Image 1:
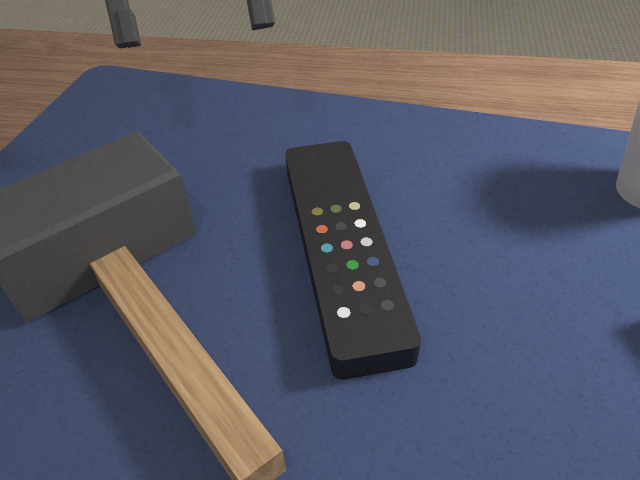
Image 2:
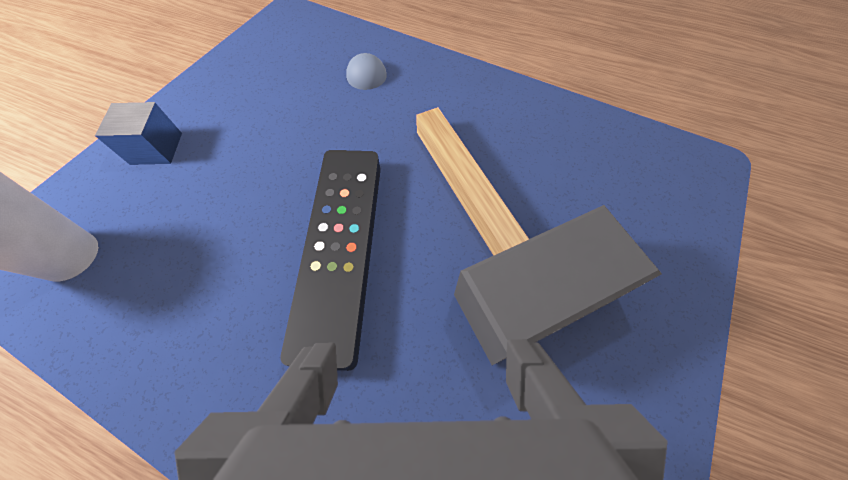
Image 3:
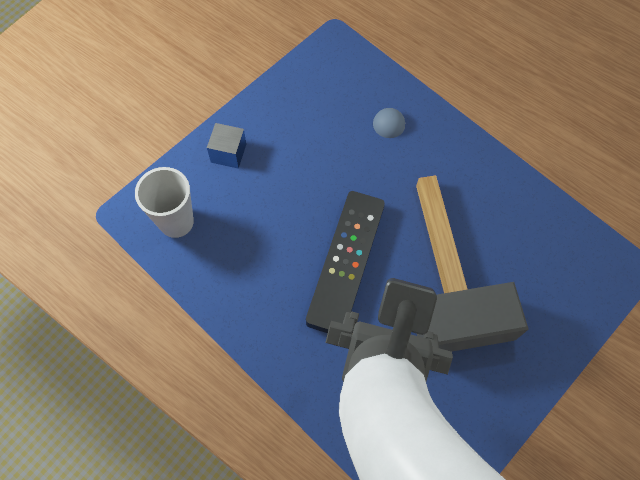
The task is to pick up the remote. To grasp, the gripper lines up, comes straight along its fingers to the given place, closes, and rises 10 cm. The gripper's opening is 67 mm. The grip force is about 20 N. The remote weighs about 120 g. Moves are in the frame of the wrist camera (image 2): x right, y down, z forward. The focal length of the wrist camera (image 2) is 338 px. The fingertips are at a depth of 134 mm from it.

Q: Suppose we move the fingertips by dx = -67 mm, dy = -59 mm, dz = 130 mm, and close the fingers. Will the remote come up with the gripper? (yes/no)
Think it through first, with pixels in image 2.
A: Open fingertips: (293, 226) and (379, 225)
Their height above the table: 16 mm
Way in: clear.
The fingers overlap it by 9 mm from their tips.
Width at the pads: 47 mm
Once gripped, the pads press on it head-on.
Weight: about 120 g
Center of mass: (339, 247)
The pads can hold that.
Answer: yes

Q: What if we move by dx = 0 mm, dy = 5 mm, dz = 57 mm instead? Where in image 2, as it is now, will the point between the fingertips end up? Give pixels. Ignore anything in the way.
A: (422, 335)

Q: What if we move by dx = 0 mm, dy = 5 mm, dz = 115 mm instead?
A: (422, 313)
